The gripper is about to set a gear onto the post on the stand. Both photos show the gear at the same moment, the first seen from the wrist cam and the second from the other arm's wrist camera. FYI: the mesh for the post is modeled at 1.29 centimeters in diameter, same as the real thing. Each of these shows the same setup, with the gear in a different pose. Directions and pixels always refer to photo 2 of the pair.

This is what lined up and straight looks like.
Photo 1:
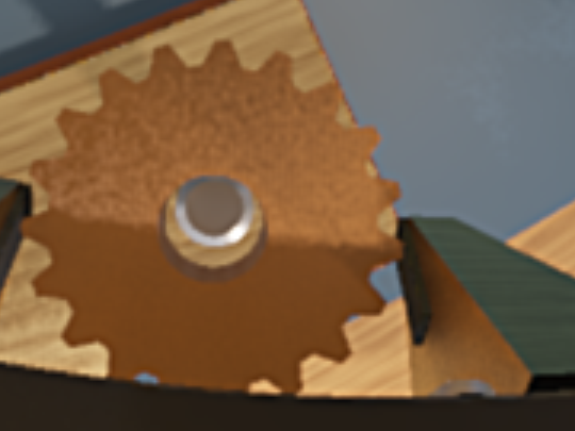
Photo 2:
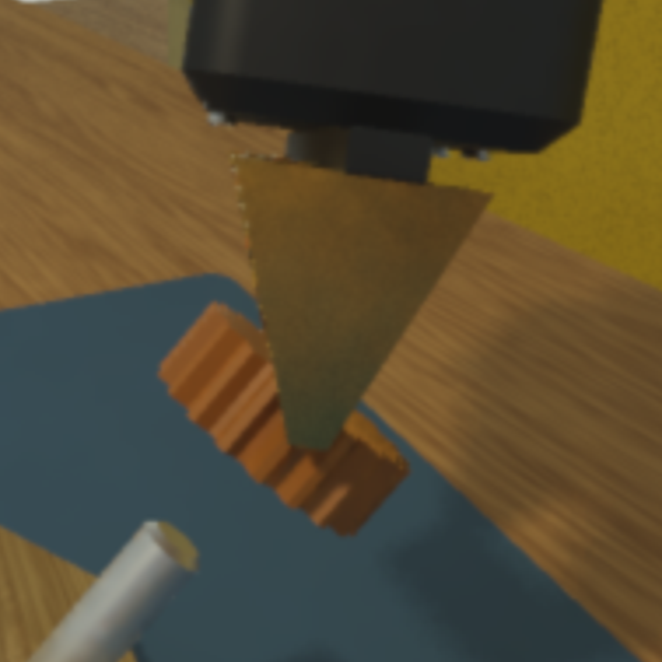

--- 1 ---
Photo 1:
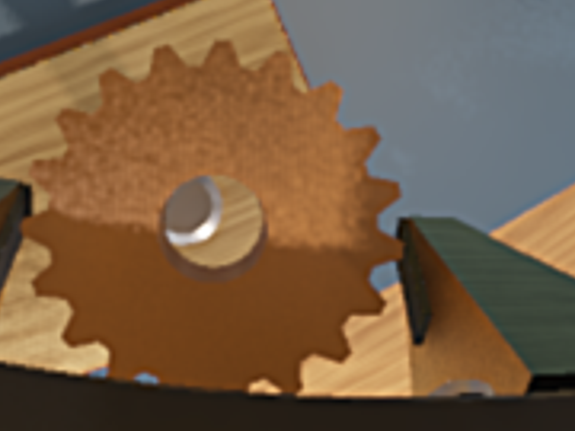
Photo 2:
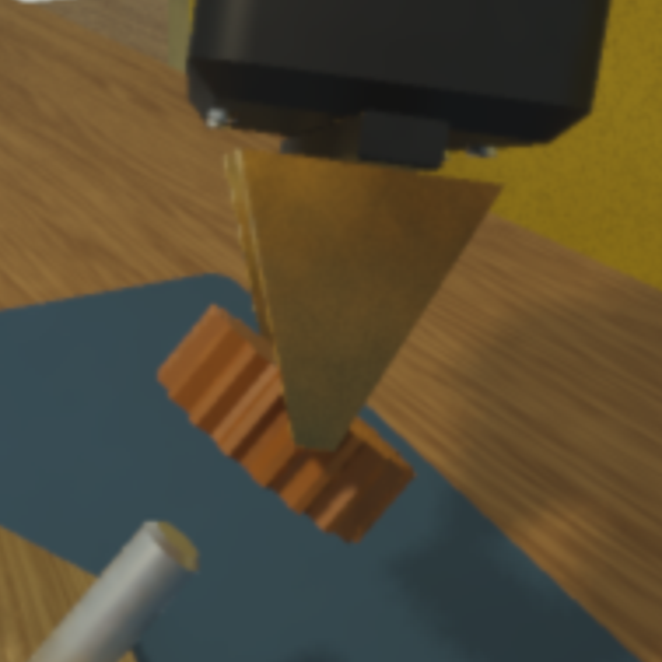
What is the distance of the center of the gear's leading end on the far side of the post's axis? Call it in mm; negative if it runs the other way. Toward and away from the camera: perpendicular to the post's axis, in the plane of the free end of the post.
-4.3
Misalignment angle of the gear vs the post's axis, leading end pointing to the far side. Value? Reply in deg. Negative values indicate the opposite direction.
-2.0
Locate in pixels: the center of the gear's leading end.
[256, 454]
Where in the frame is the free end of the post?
[177, 539]
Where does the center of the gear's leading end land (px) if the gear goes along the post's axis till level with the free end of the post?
[177, 547]

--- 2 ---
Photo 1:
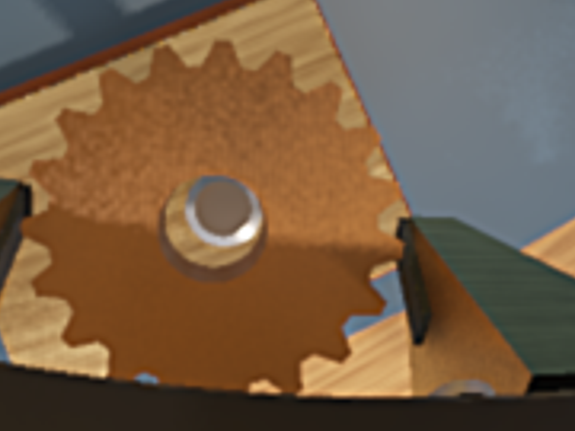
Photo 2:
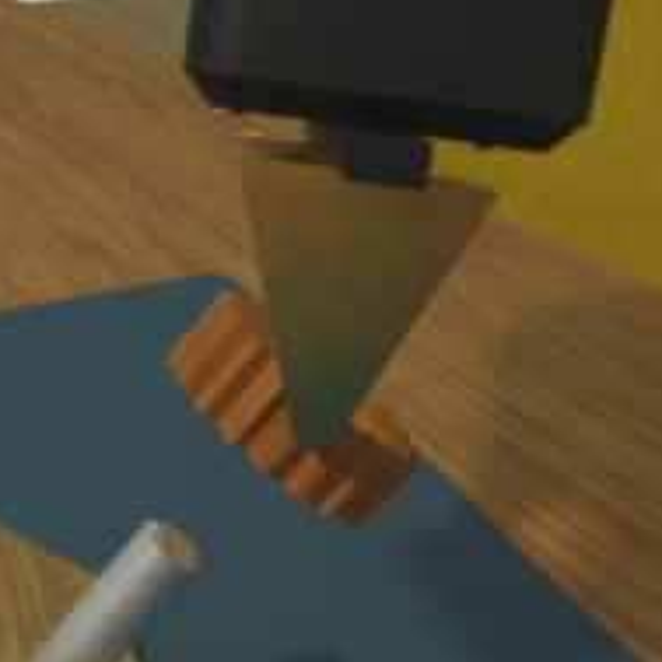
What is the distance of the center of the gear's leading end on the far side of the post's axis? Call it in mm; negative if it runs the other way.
0.1
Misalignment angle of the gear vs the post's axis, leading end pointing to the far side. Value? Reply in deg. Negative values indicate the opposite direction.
3.0
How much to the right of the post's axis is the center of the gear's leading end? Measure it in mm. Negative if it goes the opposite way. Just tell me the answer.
0.1
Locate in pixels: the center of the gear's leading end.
[266, 437]
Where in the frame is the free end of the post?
[177, 539]
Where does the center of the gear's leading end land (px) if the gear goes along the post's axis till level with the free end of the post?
[178, 539]

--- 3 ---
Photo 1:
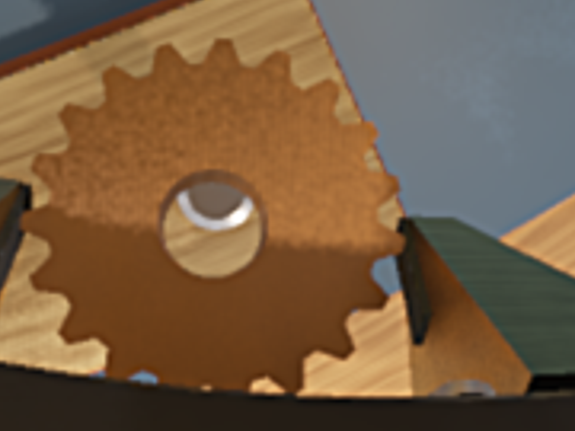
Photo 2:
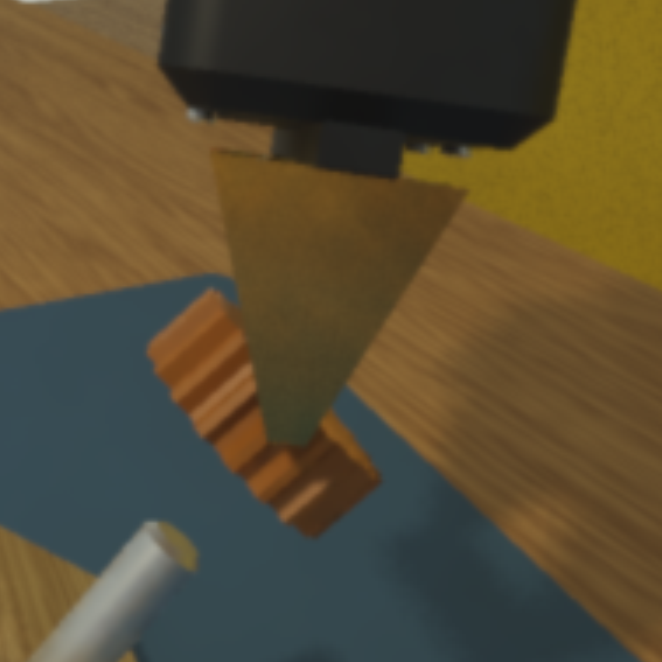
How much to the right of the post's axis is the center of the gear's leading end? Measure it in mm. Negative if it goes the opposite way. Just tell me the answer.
-4.4
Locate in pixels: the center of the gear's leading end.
[231, 439]
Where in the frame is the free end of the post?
[177, 539]
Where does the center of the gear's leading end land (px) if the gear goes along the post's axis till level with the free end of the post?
[159, 524]

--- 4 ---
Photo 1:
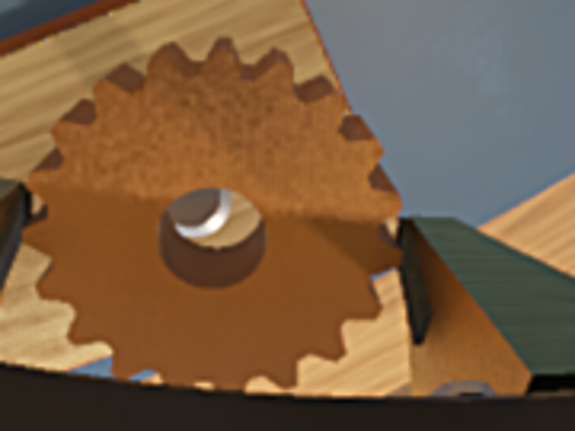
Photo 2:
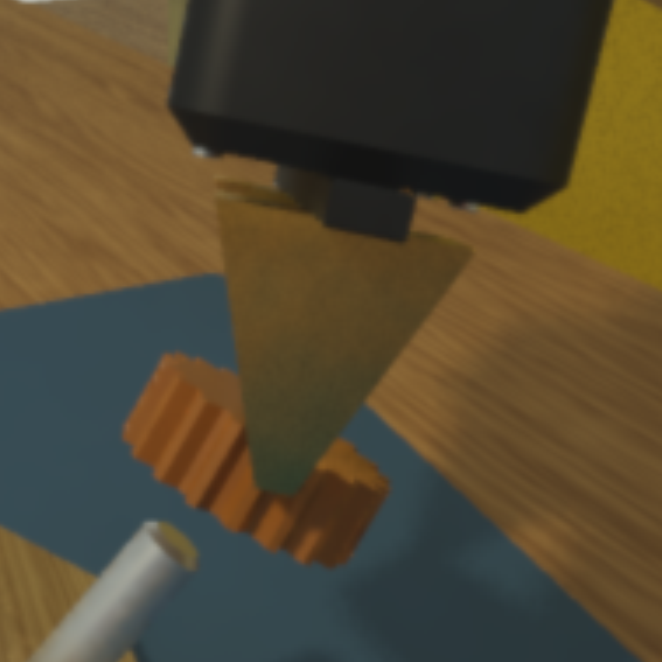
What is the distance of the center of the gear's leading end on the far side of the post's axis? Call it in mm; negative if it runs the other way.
-3.6
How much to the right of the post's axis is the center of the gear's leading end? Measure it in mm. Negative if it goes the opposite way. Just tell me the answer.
2.2
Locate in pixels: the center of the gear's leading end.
[234, 492]
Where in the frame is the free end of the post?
[177, 539]
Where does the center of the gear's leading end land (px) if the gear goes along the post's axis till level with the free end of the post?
[183, 551]

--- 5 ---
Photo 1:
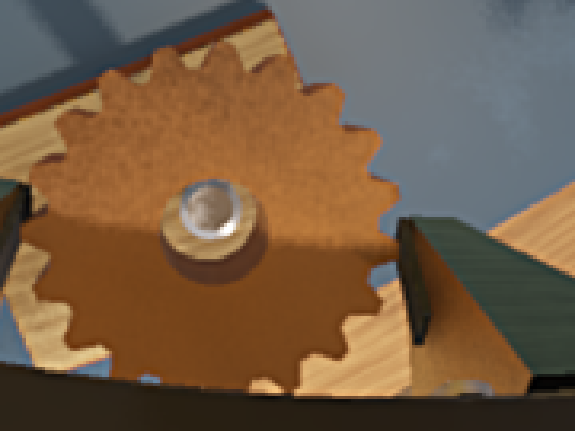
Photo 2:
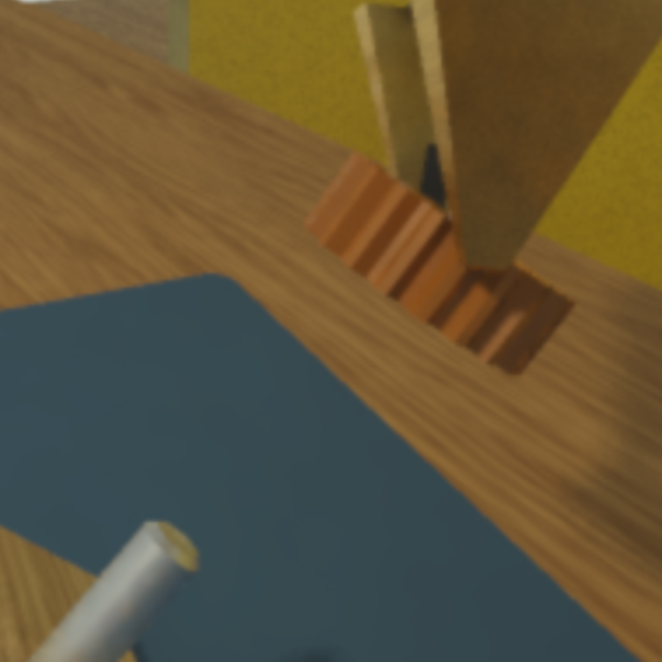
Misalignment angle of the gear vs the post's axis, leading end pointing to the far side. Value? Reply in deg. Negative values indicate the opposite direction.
5.2
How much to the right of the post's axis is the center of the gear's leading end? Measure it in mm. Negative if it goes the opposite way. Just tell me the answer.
3.1
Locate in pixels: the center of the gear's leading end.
[409, 297]
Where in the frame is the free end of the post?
[177, 539]
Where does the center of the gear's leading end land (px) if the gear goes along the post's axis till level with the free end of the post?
[191, 550]
